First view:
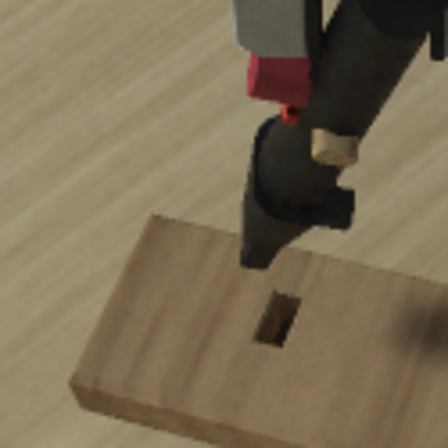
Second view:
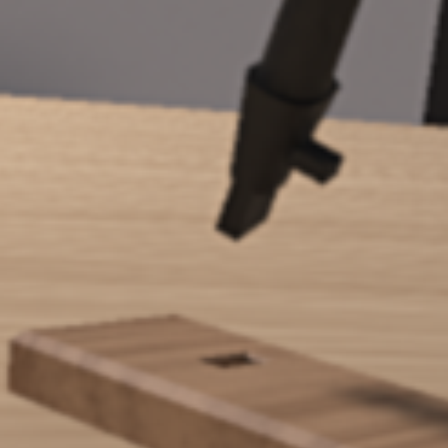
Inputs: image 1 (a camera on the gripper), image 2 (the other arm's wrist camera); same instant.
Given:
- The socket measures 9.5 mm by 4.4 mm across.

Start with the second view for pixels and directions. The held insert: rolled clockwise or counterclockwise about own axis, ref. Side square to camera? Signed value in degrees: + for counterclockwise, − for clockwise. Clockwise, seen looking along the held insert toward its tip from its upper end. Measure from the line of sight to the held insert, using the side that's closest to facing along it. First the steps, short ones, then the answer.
Across its tip, its midline runs from (230, 219) to (251, 232)
Square to the camera, that would run from (228, 221) to (252, 230)
So it's rolled about 21° clockwise
=> -21

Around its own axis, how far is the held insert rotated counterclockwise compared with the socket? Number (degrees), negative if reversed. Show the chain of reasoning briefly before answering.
Across its tip, its midline runs from (230, 219) to (251, 232)
Matched to the socket, that would run from (232, 218) to (248, 233)
So it's rolled about 18° counterclockwise
=> 18

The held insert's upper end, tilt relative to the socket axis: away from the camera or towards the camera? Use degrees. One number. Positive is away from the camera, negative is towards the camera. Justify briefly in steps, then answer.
If it were straight, the held insert would be seen about 82° from end-on
It's seen about 59° from end-on
Its upper end leans 82 - 59 = 23° towards the camera, so its tip points away from the camera
=> -23

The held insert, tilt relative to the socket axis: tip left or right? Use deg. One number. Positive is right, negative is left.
-12

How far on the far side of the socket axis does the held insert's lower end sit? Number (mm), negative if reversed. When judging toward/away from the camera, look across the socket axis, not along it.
0.3

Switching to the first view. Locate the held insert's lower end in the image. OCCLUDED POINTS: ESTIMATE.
(254, 240)

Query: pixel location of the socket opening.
(279, 318)

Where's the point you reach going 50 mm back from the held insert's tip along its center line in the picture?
(360, 57)

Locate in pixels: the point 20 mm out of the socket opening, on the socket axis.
(263, 235)

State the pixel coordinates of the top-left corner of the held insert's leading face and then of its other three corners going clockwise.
(243, 209), (267, 214), (264, 270), (240, 266)

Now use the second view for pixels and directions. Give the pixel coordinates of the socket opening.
(235, 360)

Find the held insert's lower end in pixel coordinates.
(240, 225)

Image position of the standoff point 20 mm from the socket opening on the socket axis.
(250, 222)

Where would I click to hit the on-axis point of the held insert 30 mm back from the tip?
(310, 31)

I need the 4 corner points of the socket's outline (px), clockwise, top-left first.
(201, 359), (247, 353), (269, 360), (222, 367)

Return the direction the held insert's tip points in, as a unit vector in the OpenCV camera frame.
[-0.25, 0.70, 0.67]

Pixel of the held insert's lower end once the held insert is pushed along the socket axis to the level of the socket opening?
(226, 358)

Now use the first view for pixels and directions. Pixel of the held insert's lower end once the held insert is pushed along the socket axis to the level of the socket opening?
(270, 319)
